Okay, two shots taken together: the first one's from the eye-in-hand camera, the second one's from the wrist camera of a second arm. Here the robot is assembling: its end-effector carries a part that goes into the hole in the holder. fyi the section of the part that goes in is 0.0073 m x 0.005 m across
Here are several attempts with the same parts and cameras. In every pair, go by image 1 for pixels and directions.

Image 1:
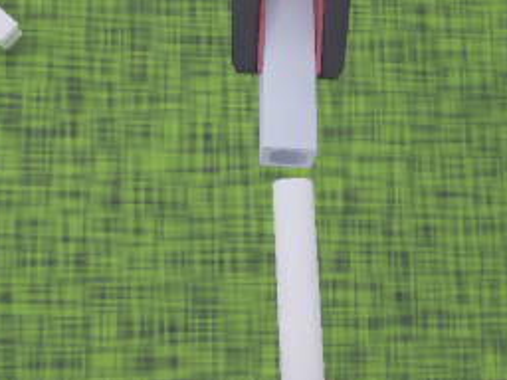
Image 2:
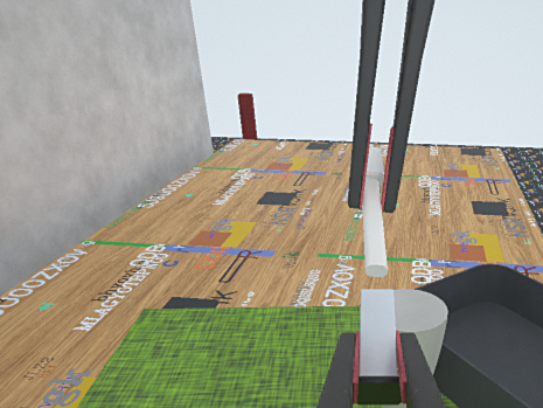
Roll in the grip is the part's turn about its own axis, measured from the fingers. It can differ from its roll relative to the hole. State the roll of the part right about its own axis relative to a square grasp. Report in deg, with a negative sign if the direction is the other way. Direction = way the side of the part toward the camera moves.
0.0
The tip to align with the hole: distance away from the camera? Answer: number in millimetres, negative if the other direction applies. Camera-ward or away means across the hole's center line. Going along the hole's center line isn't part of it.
4.8
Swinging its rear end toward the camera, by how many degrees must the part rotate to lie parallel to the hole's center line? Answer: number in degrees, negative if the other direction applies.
0.4
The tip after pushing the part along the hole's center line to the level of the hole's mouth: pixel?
[292, 145]
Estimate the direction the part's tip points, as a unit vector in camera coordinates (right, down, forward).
[-0.05, -0.96, 0.29]

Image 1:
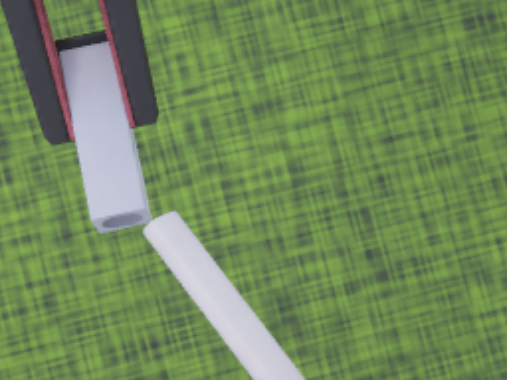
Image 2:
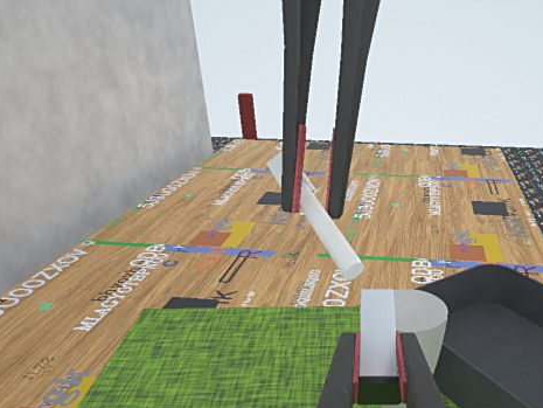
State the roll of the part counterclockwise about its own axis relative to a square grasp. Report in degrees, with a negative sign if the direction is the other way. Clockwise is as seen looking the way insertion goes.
-31.3
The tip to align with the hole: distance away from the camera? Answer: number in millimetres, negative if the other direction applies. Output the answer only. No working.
8.0
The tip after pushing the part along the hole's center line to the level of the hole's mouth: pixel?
[154, 198]
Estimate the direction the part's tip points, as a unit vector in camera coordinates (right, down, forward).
[-0.61, -0.78, 0.17]

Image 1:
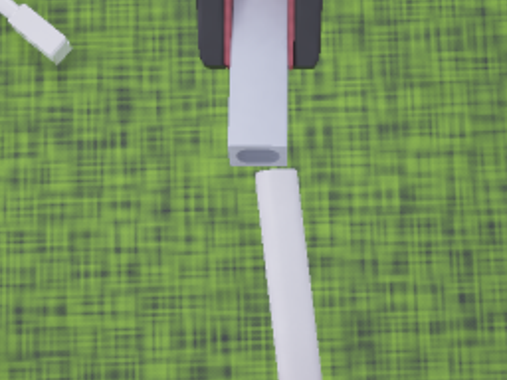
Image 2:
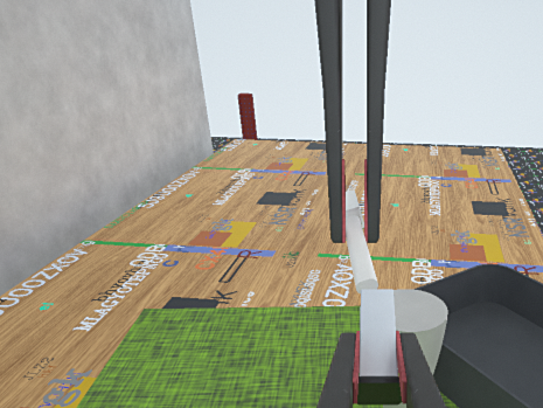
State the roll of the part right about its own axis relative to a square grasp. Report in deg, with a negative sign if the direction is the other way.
14.5
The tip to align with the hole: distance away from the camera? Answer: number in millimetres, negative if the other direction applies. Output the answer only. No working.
1.7
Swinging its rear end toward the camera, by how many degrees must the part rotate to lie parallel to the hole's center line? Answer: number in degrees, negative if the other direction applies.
11.6
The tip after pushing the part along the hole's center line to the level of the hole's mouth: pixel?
[276, 152]
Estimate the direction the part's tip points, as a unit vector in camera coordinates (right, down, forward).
[-0.12, -0.99, 0.10]

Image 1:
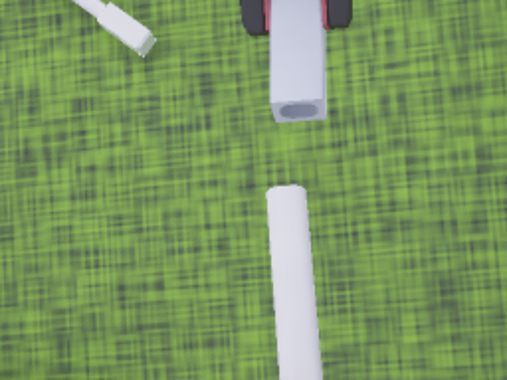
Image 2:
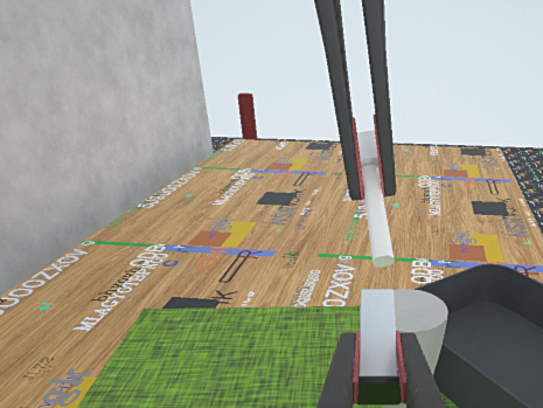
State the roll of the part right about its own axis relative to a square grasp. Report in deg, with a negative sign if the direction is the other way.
-0.2
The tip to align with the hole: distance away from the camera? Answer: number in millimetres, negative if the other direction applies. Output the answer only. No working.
1.0
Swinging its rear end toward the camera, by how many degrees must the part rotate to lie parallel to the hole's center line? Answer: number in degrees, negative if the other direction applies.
-5.4
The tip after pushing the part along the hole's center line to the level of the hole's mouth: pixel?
[285, 108]
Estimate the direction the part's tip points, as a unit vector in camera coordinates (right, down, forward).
[-0.07, -0.93, 0.37]

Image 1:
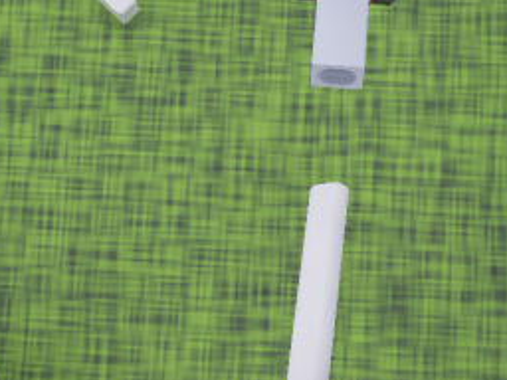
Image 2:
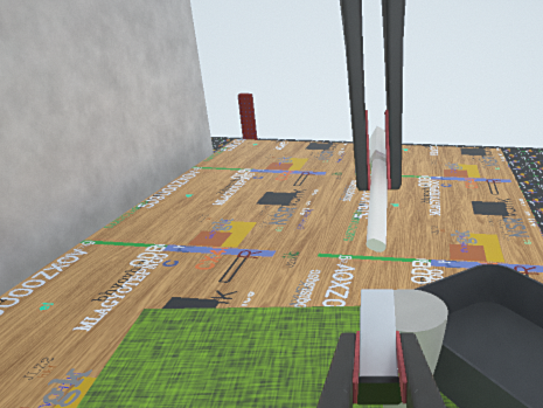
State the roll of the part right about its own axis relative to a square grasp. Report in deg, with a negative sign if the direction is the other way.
-28.8
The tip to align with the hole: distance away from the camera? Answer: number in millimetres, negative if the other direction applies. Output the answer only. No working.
2.2
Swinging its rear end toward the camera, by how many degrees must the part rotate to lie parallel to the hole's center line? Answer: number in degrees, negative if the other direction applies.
-2.2
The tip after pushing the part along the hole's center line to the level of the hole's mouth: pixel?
[338, 70]
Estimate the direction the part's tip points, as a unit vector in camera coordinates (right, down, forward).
[0.12, -0.93, 0.34]

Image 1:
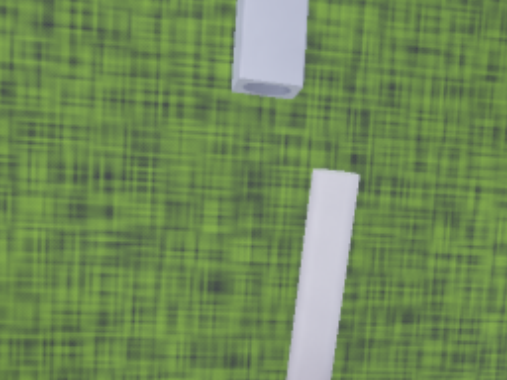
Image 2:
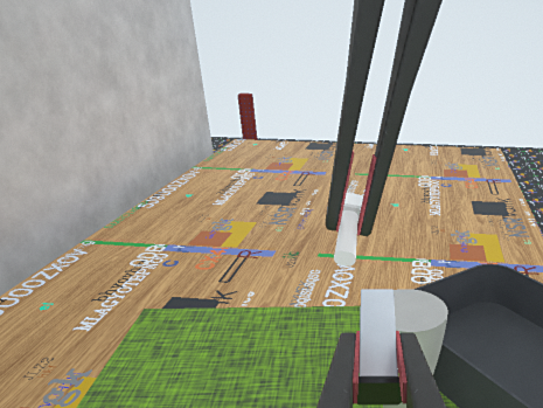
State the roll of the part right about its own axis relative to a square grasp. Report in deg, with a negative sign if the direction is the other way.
1.1
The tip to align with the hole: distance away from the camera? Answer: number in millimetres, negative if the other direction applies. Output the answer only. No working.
3.1
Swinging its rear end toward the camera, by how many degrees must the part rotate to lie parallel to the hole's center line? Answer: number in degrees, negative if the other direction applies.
18.3
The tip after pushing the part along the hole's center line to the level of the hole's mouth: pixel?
[341, 87]
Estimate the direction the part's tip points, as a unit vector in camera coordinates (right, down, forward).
[0.12, -0.96, -0.27]
